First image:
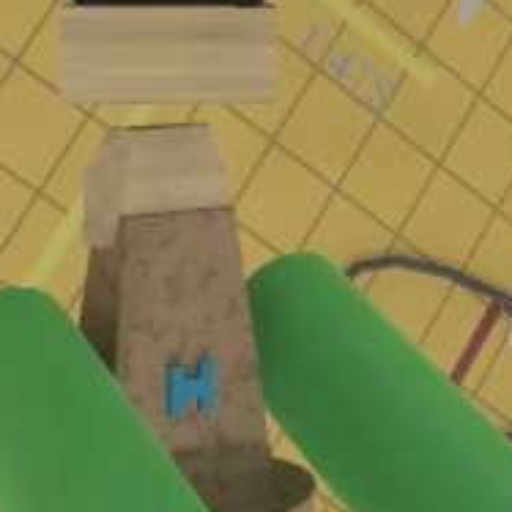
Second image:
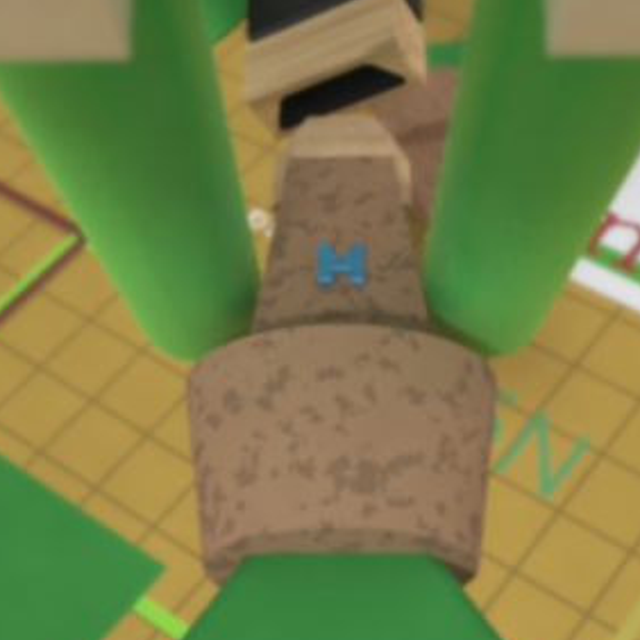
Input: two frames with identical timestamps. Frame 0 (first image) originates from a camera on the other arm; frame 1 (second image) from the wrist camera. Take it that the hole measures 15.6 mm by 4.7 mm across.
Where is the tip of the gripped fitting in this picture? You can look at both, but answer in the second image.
x=341, y=125
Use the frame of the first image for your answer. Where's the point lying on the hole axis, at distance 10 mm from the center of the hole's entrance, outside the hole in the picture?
x=168, y=213
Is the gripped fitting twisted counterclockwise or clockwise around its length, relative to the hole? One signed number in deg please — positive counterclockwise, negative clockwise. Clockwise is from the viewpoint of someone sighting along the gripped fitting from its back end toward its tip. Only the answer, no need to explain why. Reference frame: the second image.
-28
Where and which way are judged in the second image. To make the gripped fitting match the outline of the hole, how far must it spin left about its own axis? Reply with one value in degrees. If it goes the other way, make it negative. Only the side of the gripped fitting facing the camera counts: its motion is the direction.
28
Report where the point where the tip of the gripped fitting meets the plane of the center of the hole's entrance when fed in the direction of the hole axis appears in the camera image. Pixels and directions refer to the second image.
x=341, y=107
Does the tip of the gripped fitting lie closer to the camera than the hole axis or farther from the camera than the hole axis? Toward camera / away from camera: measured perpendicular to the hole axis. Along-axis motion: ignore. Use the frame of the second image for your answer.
farther
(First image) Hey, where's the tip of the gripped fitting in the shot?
x=165, y=126
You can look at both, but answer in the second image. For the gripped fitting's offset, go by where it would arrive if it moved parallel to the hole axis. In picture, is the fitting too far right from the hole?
Yes
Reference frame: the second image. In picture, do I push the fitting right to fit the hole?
No
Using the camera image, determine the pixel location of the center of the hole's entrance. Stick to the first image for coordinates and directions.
x=168, y=100
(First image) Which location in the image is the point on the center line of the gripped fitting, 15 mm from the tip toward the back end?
x=165, y=292
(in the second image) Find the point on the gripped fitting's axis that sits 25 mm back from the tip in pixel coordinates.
x=341, y=315
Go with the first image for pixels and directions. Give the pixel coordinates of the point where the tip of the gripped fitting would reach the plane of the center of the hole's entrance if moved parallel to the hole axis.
x=165, y=97
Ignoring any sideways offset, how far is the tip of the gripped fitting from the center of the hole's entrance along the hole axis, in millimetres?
2.6 mm
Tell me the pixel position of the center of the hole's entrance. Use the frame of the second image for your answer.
x=333, y=94
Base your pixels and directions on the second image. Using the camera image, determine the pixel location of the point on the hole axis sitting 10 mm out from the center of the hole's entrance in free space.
x=333, y=165
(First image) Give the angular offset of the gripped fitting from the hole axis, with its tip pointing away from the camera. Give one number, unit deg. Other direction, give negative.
0
